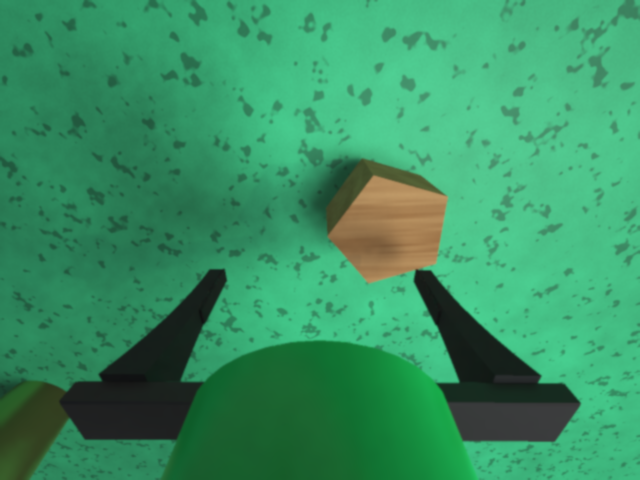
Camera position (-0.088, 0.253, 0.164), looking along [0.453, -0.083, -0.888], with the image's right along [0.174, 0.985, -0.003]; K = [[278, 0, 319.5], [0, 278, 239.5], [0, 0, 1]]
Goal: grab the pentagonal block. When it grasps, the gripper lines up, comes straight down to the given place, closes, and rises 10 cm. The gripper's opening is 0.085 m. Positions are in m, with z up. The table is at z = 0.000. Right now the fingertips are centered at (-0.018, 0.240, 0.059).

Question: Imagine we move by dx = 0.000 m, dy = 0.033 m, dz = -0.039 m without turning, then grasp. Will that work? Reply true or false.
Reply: true
